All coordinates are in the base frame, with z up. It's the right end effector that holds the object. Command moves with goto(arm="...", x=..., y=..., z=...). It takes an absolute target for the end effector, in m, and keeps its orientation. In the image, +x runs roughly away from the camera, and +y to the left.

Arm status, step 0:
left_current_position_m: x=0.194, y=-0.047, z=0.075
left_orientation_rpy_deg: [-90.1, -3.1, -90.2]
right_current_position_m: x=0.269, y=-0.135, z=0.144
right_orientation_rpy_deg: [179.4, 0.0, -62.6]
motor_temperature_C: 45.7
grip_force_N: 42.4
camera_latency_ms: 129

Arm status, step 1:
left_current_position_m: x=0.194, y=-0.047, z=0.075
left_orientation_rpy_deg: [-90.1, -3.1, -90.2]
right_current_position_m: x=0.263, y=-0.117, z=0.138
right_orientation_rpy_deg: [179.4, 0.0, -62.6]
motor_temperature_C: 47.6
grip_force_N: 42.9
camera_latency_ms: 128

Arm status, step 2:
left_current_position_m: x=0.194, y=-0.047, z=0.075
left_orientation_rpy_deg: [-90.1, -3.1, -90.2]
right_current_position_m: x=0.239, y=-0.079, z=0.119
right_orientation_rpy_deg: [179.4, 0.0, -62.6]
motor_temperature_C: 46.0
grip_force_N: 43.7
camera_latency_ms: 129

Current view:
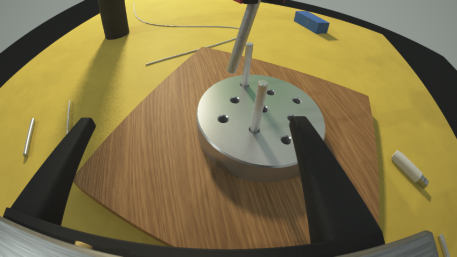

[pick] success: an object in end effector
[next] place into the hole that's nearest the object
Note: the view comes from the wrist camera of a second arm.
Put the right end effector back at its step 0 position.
goto(arm="right", x=0.269, y=-0.135, z=0.144)
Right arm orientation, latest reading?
[179.4, 0.0, -62.6]
